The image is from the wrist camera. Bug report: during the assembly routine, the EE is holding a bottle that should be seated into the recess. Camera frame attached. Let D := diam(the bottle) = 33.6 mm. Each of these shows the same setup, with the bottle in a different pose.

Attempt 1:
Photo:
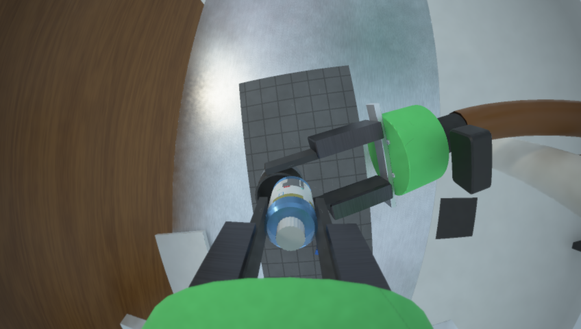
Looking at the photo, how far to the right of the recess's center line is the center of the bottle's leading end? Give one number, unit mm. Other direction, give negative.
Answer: 10

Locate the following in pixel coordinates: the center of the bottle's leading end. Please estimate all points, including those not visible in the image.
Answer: (291, 194)

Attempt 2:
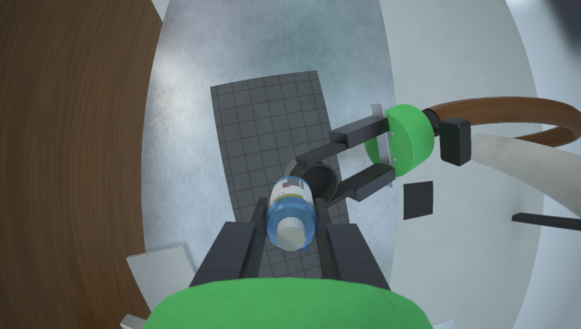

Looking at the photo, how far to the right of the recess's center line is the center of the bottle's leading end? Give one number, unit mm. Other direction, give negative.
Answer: -30

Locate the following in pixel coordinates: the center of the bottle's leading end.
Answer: (291, 194)

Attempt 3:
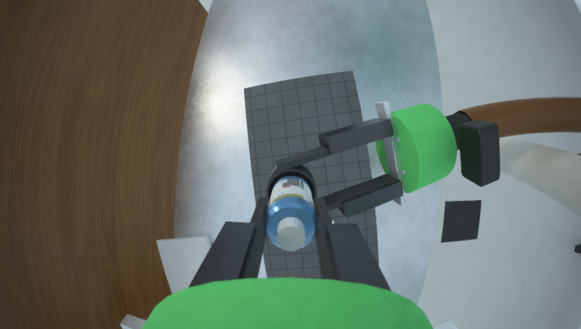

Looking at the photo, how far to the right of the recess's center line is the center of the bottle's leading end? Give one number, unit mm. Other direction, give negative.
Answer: 0

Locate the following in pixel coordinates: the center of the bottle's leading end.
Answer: (291, 194)

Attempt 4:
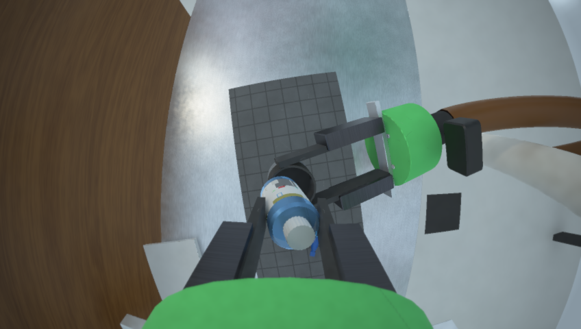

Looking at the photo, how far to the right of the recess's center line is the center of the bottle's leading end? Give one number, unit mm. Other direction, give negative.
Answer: -12

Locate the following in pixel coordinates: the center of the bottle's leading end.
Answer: (279, 194)

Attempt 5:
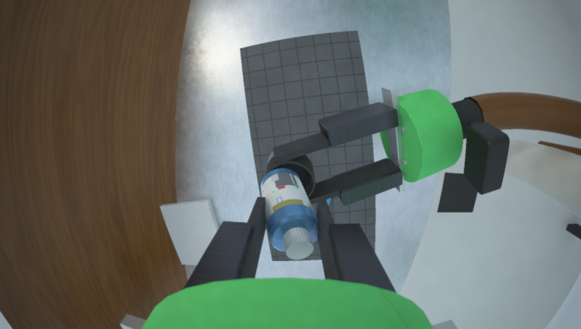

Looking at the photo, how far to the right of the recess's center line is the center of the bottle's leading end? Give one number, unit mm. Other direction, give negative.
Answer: -8

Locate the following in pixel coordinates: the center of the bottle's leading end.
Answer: (280, 184)
